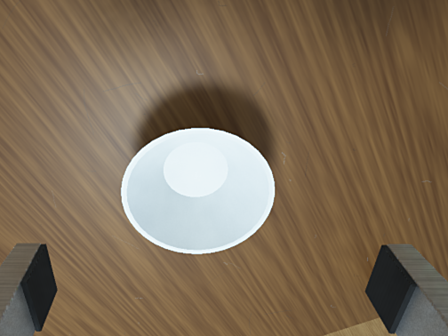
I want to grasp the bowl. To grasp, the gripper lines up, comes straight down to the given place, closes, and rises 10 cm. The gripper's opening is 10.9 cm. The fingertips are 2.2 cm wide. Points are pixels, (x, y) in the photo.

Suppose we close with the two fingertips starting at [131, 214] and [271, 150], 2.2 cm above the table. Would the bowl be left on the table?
No.
